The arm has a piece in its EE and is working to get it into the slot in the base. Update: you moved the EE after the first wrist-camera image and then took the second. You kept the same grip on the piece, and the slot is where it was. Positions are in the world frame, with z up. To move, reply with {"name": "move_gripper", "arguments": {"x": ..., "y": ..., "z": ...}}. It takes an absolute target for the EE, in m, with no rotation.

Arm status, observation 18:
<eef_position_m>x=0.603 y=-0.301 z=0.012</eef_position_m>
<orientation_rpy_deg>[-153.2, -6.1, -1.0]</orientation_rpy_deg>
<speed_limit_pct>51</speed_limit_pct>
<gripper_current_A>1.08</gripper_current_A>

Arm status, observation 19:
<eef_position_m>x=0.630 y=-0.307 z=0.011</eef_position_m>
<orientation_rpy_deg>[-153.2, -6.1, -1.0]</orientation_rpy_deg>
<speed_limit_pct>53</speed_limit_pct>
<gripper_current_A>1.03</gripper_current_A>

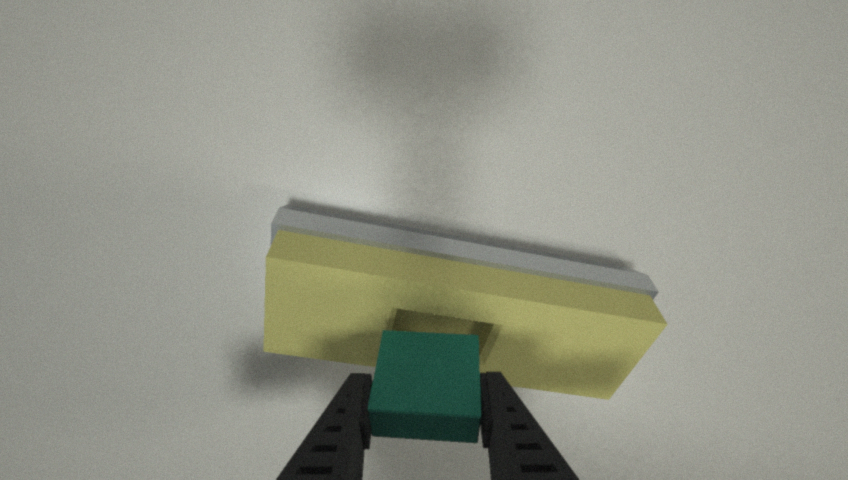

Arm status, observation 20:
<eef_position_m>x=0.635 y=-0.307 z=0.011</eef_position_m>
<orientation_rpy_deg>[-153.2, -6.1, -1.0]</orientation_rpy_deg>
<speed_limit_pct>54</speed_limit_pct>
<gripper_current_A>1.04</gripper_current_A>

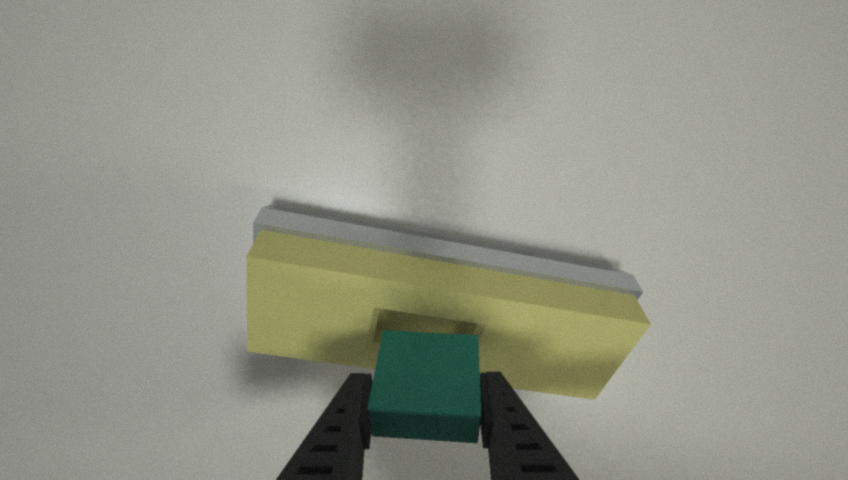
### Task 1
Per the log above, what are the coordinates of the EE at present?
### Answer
x=0.635 y=-0.307 z=0.011
